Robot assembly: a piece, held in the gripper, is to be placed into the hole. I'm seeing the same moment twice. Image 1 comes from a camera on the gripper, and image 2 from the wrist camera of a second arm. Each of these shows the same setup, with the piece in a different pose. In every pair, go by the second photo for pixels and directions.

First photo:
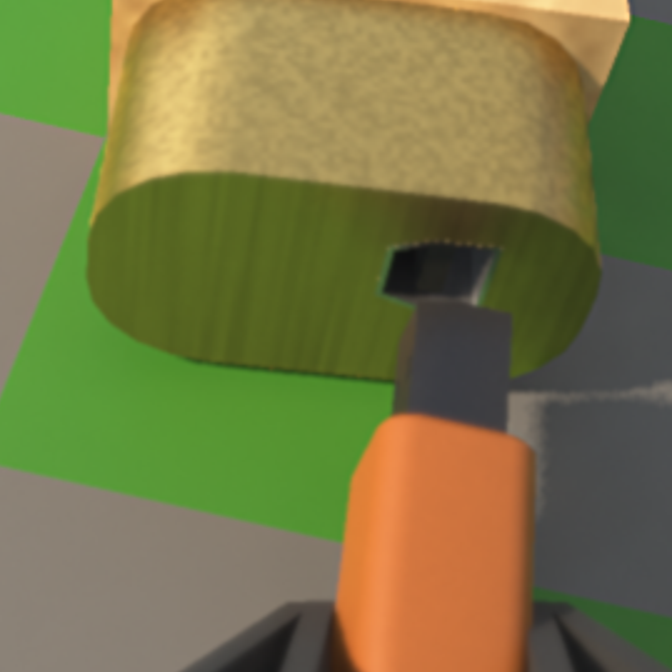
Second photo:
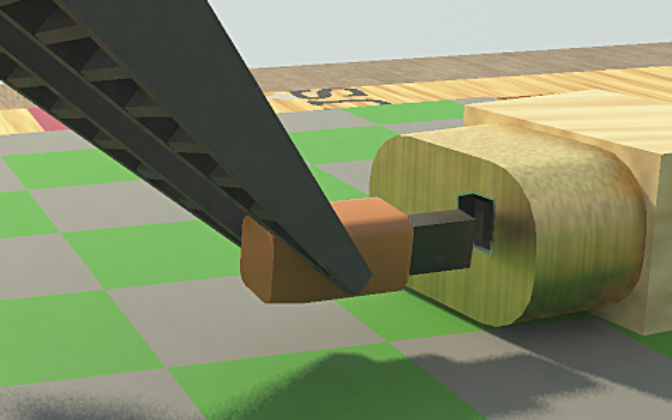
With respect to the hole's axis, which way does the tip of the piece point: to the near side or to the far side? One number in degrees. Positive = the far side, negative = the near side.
-4

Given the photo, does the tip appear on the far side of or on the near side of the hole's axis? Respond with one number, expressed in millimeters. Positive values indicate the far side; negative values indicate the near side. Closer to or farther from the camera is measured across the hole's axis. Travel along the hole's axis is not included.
-1.1

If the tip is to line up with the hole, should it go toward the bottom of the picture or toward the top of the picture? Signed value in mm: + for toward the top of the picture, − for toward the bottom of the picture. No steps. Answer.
1.8

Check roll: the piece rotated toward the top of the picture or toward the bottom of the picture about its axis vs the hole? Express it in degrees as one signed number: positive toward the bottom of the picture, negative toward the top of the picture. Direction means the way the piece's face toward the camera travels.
6

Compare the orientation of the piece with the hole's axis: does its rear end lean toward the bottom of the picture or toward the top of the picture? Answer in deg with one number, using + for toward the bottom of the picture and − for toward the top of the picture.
-2
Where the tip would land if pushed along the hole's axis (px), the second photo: [481, 231]

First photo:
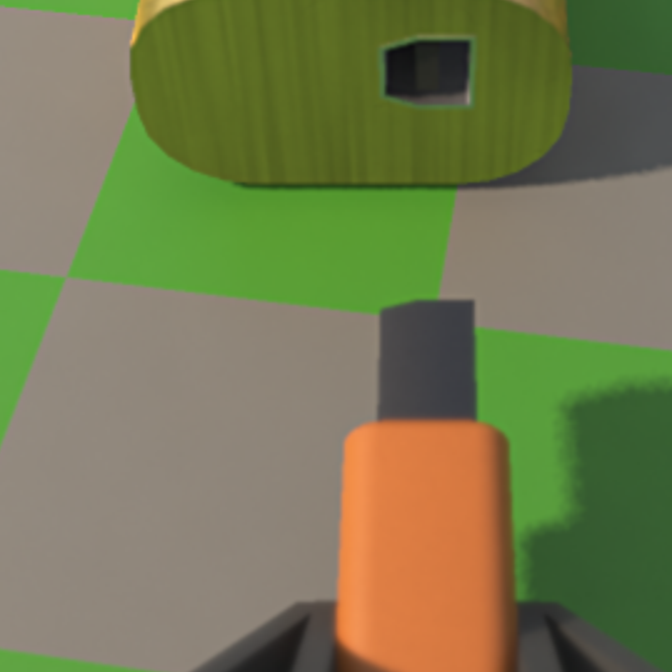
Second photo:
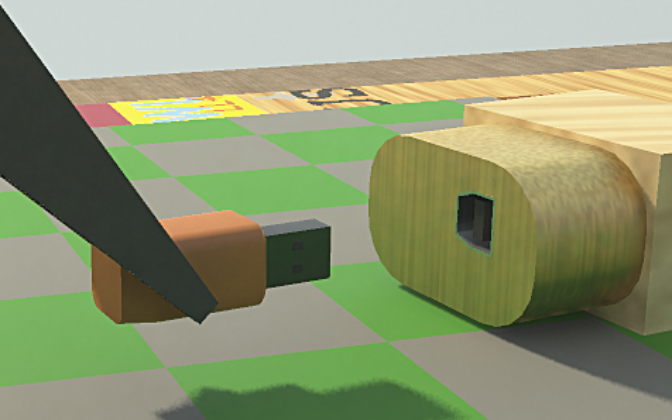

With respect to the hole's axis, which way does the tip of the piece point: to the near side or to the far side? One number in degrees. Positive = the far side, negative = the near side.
0

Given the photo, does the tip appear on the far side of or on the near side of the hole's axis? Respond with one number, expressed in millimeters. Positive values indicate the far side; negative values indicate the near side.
0.0

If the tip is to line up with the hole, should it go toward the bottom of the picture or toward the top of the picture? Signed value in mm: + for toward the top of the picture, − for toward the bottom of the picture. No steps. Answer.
0.0

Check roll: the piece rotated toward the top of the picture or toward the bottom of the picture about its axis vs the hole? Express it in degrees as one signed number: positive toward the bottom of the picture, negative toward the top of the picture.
0

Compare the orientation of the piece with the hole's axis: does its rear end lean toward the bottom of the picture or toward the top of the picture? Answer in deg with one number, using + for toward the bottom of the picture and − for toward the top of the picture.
0
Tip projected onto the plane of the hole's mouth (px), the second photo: [474, 220]

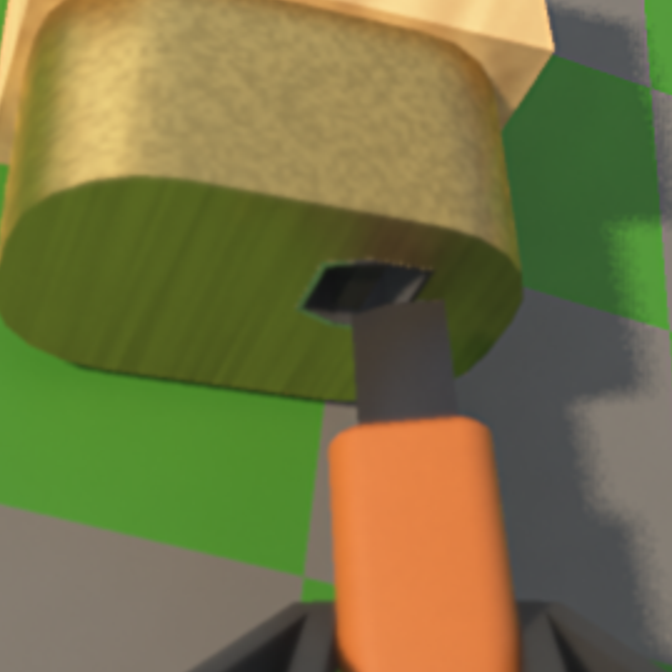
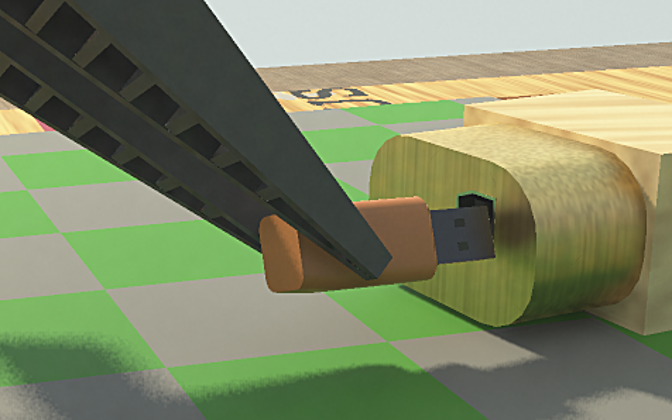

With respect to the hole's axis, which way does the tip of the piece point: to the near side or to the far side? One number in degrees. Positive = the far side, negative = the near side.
1

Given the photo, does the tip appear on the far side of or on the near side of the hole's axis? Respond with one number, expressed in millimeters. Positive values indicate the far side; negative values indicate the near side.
-2.8

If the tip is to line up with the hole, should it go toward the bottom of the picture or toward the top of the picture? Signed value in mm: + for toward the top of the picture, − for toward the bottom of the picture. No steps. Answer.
2.1

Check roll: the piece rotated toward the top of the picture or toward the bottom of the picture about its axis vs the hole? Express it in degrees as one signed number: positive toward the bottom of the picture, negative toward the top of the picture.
-22

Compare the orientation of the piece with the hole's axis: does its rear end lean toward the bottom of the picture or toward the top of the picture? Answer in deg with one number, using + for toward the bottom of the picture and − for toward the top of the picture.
-3
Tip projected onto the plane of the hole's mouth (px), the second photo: [489, 232]

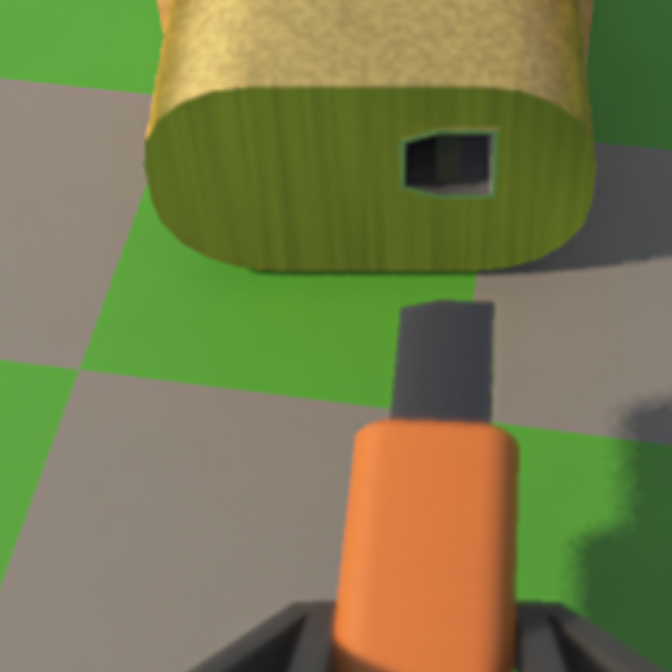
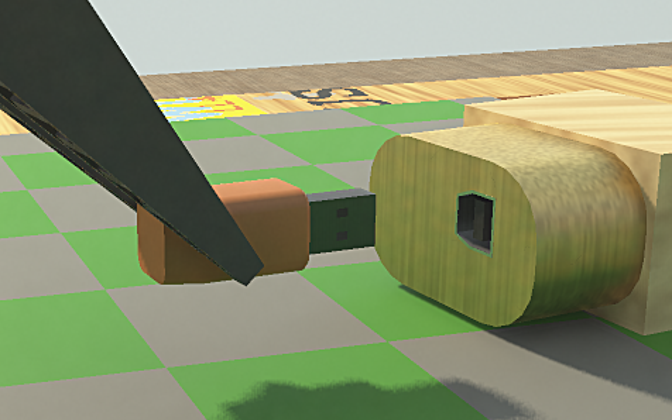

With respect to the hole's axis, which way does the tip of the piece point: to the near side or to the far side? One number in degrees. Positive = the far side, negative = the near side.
-4

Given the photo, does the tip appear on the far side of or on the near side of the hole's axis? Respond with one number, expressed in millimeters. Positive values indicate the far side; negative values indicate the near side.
-1.0

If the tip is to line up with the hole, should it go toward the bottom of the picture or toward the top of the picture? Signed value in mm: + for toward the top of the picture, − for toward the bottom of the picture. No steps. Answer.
-3.5

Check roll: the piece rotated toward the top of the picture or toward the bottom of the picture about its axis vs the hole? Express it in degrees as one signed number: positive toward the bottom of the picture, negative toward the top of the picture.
-2

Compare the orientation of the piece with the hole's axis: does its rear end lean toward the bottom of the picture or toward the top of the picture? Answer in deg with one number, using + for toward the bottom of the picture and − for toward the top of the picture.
-1
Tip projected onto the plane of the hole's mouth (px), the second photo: [474, 197]
